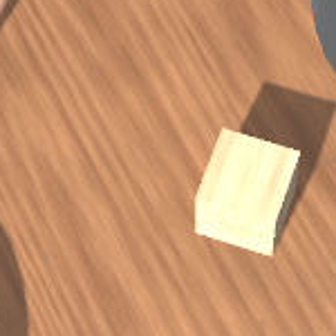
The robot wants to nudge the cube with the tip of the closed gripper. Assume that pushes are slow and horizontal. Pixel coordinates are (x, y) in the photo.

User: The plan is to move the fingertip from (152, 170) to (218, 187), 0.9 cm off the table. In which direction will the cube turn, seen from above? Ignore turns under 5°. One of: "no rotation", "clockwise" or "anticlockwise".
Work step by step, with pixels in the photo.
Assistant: In the photo, it goes mostly right.
The center of mass is at (247, 192).
The push's line passes through the center of mass.
Pushing right, through the center of mass, slides it with almost no turn.
Answer: no rotation
